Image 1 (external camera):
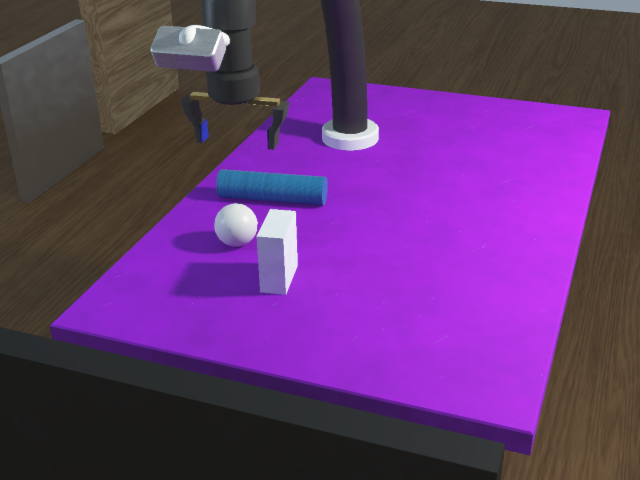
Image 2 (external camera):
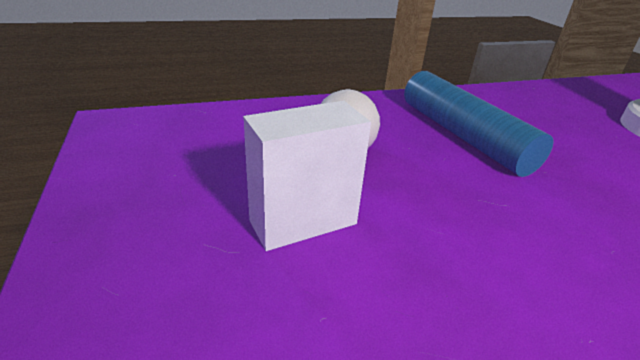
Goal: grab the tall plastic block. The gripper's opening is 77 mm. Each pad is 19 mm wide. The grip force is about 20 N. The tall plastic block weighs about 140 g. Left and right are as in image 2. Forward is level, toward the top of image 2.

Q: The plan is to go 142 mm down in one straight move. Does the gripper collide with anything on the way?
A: Yes
